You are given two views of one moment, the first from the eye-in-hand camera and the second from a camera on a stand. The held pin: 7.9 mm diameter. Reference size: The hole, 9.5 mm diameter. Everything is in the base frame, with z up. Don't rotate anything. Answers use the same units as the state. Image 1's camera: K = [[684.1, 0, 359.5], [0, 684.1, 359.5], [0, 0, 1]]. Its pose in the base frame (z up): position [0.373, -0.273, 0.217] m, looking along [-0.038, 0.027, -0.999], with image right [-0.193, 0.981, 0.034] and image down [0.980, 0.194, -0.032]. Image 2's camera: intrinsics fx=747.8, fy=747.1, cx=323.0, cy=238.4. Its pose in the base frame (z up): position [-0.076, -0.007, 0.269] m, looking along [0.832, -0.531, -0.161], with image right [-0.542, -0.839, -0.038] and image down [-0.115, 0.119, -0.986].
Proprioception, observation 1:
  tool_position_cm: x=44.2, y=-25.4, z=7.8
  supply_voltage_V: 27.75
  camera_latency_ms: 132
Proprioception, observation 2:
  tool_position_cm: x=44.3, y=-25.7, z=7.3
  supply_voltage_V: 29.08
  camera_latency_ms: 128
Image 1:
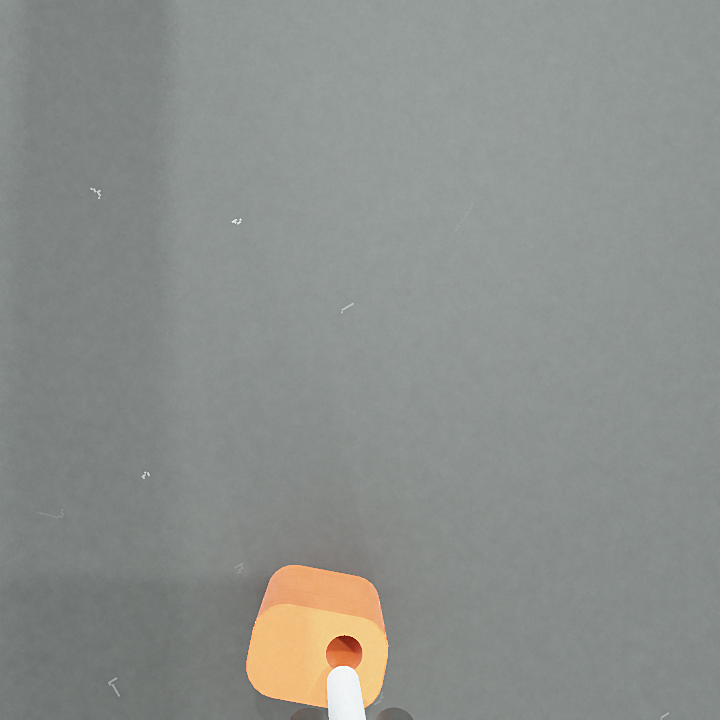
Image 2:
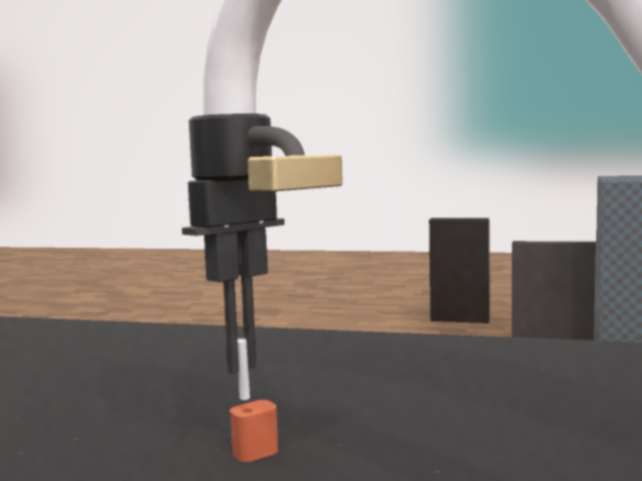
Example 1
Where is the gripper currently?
x=44.3, y=-25.7, z=7.3

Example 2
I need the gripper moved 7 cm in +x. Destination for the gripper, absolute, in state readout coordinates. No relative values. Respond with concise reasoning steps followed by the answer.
Now at x=44.3, y=-25.7, z=7.3
Move by x=7.0, y=0.0, z=0.0
x: 44.3 + 7.0 = 51.3
y: -25.7 + 0.0 = -25.7
z: 7.3 + 0.0 = 7.3
=> x=51.3, y=-25.7, z=7.3
